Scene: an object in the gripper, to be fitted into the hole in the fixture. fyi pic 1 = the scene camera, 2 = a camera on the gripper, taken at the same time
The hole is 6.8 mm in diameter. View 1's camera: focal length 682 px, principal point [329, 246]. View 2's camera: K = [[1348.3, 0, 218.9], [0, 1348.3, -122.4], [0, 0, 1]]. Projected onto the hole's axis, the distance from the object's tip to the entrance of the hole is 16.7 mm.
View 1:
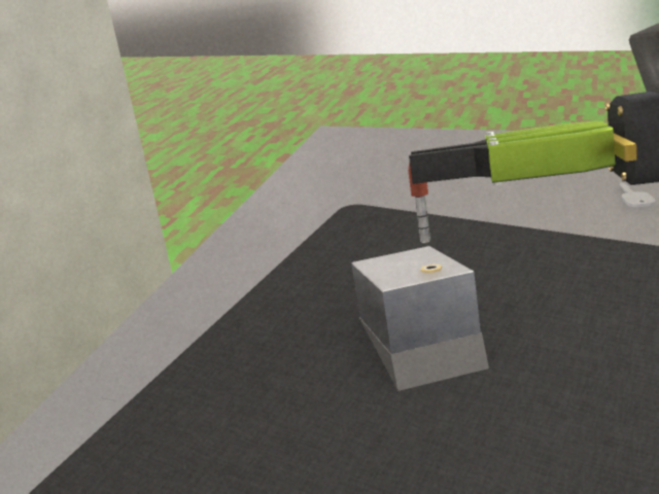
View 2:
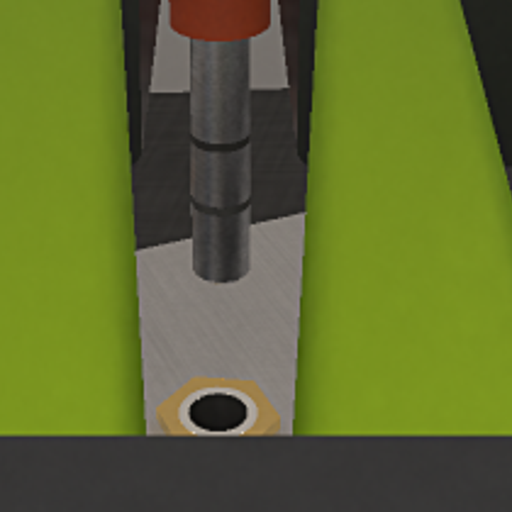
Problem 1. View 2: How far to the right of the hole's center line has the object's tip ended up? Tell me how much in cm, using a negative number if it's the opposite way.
0.04
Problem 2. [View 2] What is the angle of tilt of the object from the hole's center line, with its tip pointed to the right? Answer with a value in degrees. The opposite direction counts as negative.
0
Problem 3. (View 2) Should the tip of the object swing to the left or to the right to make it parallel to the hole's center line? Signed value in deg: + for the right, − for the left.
0
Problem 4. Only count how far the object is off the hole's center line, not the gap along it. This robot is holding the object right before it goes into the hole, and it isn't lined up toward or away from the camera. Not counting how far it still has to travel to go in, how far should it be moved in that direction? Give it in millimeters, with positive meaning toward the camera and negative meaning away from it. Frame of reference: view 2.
+1.6 mm
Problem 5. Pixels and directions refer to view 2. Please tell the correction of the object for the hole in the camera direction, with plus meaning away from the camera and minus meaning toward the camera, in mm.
-1.6 mm
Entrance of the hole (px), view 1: [431, 267]
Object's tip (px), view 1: [425, 241]
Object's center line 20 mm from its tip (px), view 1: [421, 210]
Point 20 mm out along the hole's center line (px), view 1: [427, 236]
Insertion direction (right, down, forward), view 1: [0.15, 0.96, 0.24]
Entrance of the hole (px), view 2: [218, 412]
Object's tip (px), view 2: [221, 274]
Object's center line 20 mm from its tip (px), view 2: [220, 109]
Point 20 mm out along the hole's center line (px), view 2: [217, 255]
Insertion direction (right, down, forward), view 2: [0.00, 0.96, 0.27]
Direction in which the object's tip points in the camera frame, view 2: [0.01, 0.96, 0.27]
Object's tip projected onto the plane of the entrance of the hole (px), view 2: [221, 403]
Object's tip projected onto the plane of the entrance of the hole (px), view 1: [428, 267]
